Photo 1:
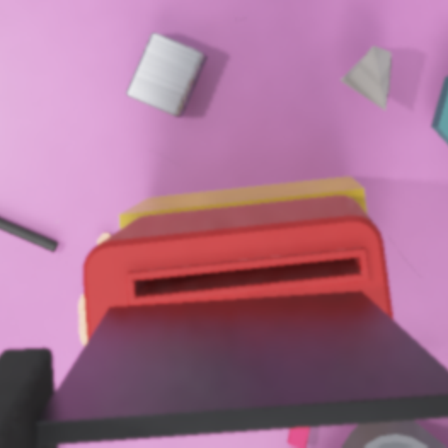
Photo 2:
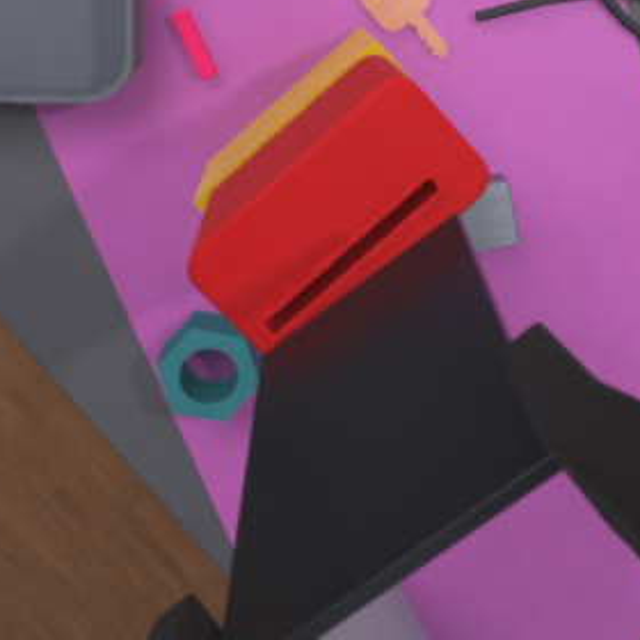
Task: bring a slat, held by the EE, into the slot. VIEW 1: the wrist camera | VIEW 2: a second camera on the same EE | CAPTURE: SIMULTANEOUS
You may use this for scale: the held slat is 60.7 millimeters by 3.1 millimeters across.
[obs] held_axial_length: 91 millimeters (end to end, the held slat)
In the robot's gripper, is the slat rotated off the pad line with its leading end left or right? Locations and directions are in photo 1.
left
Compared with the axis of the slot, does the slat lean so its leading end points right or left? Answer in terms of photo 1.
left
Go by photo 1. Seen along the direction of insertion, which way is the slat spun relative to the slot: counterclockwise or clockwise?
It's spun clockwise.
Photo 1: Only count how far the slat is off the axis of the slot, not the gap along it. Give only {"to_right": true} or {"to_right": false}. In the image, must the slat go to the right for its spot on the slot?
{"to_right": true}
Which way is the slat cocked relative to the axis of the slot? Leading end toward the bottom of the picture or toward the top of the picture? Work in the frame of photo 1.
down
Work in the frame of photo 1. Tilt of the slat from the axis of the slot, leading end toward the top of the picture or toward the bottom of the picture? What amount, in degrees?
down, 2°
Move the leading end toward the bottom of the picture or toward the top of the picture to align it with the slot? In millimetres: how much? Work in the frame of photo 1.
up, 2 mm
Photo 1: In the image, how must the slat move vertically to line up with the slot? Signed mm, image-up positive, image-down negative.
+2 mm
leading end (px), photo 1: x=236, y=305
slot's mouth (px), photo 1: x=247, y=277
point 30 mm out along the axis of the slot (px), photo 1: x=241, y=299
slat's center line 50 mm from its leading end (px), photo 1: x=245, y=352
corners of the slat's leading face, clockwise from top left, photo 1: x=109, y=306, x=361, y=290, x=362, y=303, x=109, y=320
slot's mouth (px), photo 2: x=351, y=257
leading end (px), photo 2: x=360, y=289
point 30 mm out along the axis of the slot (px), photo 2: x=361, y=299
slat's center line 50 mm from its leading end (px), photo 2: x=371, y=409
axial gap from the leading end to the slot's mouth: 28 mm
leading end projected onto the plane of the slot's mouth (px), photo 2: x=351, y=251
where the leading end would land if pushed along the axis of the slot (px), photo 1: x=242, y=282
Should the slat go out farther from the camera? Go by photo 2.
Yes
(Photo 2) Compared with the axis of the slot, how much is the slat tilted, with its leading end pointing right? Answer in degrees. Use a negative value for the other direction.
4
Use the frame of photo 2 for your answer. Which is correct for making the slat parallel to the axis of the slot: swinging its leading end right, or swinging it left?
left
